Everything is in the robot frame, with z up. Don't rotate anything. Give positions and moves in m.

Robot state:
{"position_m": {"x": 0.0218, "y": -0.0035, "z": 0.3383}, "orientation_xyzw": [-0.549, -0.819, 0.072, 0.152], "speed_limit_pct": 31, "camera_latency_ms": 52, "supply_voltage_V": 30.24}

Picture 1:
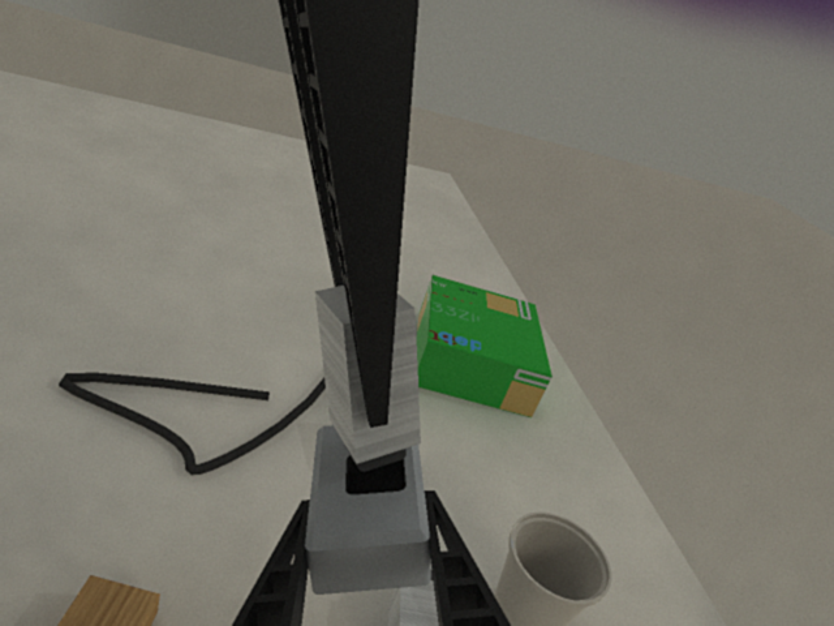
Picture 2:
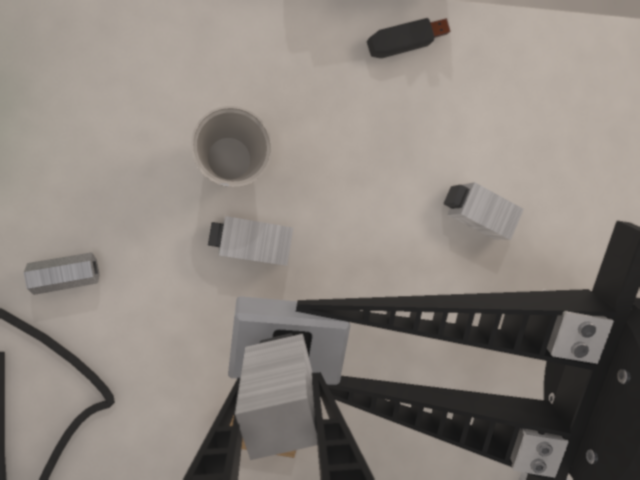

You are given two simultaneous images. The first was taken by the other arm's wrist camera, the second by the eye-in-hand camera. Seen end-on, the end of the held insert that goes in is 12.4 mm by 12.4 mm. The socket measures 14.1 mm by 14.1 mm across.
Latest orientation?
[-0.549, -0.819, 0.072, 0.152]
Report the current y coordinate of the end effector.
-0.0035
